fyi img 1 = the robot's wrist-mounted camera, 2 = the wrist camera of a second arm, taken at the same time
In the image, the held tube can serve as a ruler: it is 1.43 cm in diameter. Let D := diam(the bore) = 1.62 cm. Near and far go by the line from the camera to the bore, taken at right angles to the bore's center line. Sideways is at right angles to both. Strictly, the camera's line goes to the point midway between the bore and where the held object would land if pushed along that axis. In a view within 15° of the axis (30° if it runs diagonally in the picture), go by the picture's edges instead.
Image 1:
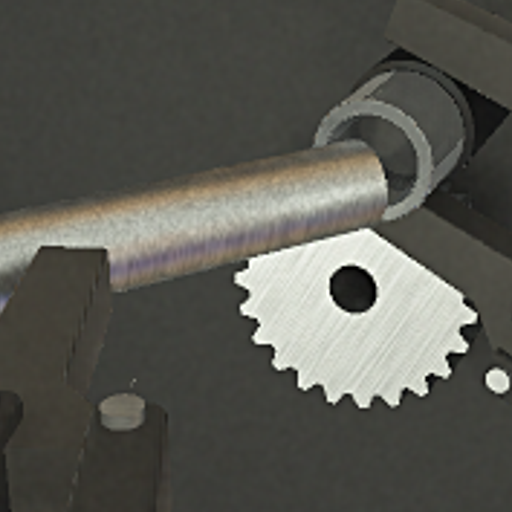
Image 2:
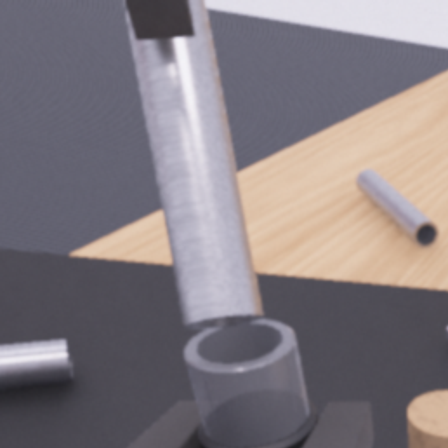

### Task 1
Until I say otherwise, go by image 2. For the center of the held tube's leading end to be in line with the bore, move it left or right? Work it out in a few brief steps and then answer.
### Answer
Leading end at (224,321), bore at (240,342)
Gap along the axis ≈ 5.0 mm
Pushed straight in, it lands at (229,344)
Its miss has a component of 10.4 px left
Scale that way ≈ 5.43 px/mm
Offset = 10.4 / 5.43 = 1.9 mm
Answer: right
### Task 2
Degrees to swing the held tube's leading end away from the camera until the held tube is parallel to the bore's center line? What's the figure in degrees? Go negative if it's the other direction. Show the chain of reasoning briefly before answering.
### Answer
If it were straight, the held tube would be seen about 64° from end-on
It's seen about 99° from end-on
Its back end leans 99 - 64 = 35° away from the camera, so its leading end points towards the camera
Answer: +35
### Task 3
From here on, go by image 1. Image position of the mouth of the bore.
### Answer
(371,162)
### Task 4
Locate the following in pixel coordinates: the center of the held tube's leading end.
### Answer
(360,183)
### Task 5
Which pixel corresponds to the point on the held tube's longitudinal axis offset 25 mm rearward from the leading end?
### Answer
(223,215)
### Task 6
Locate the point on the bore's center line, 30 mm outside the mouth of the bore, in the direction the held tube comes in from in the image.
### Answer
(299,230)
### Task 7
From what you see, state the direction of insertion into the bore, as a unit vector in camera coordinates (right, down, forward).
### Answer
[0.34, -0.38, 0.86]
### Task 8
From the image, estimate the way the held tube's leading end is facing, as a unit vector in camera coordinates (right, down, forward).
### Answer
[0.81, -0.22, 0.54]
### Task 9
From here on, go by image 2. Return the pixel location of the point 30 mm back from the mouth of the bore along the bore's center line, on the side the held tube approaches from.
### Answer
(205,192)
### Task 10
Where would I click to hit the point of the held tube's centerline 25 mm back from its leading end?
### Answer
(200,192)
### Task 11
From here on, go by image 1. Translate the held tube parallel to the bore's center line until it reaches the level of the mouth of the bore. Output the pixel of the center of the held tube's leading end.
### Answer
(371,173)
